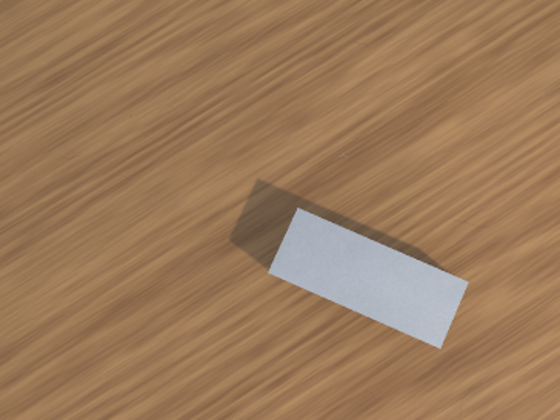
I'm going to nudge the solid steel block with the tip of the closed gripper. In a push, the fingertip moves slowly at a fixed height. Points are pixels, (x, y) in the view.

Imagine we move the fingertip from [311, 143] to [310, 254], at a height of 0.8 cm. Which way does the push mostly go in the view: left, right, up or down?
down

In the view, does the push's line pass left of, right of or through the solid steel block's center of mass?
Left of it

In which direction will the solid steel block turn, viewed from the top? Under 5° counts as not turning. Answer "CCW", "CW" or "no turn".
CCW
